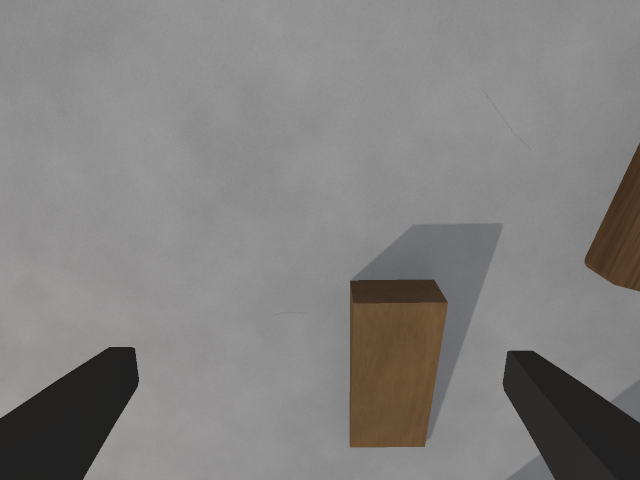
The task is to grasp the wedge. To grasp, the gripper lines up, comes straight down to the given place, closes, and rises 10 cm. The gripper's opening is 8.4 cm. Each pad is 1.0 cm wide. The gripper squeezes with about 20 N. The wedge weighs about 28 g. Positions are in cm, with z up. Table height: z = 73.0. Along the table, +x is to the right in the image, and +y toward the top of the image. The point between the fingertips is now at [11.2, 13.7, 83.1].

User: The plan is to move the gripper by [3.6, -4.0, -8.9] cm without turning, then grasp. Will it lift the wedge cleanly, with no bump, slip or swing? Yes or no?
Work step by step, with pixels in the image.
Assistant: Open fingertips: [308, 330] and [499, 331]
Their height above the table: 1.2 cm
Way in: clear.
The fingers overlap it by 0.9 cm from their tips.
Width at the pads: 3.7 cm
Once gripped, the pads press on it head-on.
Weight: about 28 g
Center of mass: [392, 354], 1.4 cm horizontally from the middle of where it's gripped
The pads can hold that.
Answer: Yes

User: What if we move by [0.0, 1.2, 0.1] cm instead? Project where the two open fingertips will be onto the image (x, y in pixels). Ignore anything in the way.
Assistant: [127, 319] and [514, 322]
